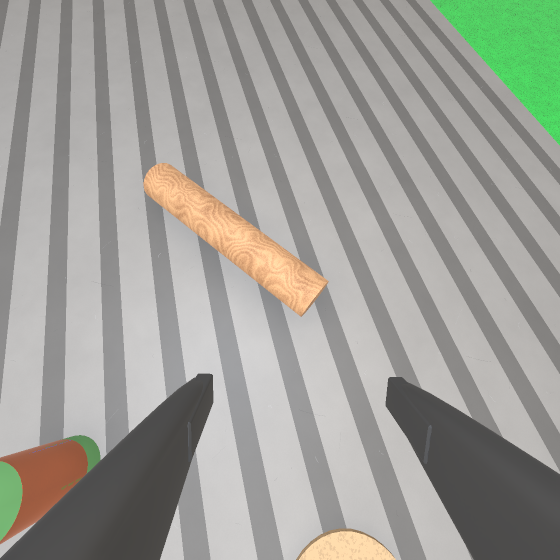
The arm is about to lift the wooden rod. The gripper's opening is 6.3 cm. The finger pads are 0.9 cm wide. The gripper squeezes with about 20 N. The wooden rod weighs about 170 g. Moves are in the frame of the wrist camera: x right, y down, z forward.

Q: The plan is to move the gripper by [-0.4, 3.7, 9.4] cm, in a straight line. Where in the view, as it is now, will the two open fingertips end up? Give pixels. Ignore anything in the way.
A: [242, 382] and [327, 384]

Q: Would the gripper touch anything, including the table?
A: No.

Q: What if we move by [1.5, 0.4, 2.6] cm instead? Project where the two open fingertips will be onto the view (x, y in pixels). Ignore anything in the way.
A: [259, 373] and [394, 375]

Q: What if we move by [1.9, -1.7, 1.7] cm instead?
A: [267, 333] and [413, 336]

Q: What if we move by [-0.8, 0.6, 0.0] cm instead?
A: [192, 406] and [365, 408]

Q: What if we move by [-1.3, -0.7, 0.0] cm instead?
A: [177, 368] and [351, 371]

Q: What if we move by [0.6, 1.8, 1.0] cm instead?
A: [234, 422] and [390, 424]

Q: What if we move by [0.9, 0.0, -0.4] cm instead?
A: [237, 393] and [417, 396]

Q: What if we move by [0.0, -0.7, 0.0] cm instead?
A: [213, 369] and [386, 373]
